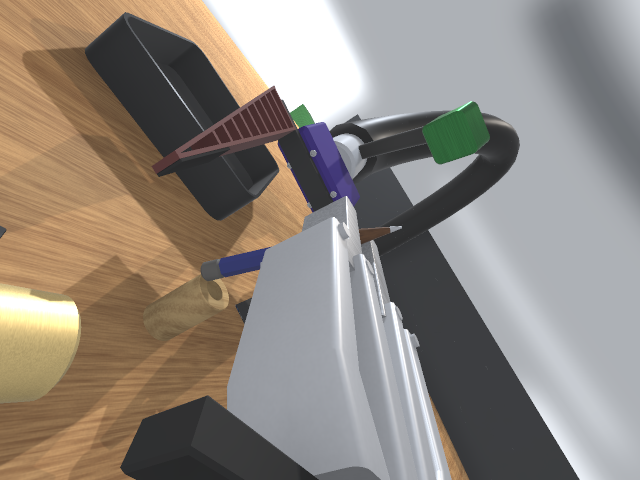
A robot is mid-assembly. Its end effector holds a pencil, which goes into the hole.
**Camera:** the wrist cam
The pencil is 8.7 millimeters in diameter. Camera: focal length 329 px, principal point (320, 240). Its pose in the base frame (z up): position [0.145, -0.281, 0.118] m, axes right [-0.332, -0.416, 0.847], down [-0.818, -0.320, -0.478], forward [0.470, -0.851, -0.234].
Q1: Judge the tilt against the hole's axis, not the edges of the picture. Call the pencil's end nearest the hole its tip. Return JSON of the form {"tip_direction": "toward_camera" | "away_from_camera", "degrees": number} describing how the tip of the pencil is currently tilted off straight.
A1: {"tip_direction": "toward_camera", "degrees": 7}

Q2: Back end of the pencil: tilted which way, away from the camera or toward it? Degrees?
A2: Away from the camera, 7°

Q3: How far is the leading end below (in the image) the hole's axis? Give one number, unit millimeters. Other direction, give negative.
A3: -9.4

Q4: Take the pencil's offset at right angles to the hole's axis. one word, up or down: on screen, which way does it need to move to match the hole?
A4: down

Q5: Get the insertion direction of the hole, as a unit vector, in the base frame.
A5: [0.00, 0.00, -1.00]

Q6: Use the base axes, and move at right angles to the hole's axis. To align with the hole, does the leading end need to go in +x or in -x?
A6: -x

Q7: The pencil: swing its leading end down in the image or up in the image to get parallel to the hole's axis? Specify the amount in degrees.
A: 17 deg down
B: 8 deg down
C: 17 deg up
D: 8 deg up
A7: A

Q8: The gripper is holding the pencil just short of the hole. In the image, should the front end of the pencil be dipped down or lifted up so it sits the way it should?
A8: down

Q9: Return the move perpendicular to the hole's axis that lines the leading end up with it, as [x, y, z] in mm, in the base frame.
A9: [-7.1, -6.3, 0.0]

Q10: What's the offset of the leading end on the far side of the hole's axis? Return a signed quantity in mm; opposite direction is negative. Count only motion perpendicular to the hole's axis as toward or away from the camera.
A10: -1.5

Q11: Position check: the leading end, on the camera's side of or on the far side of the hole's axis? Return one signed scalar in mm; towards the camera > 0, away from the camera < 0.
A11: 1.5
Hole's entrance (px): (214, 290)
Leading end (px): (204, 272)
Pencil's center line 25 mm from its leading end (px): (258, 259)
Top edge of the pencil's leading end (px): (202, 264)
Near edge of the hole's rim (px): (209, 294)
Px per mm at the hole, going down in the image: 2.2
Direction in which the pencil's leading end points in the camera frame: [-0.97, 0.22, 0.09]
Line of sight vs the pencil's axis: 65 deg
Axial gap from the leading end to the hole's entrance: 1.2 mm
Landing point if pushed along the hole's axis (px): (202, 273)
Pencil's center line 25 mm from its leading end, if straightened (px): (249, 245)
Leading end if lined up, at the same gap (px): (216, 289)
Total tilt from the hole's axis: 18 deg
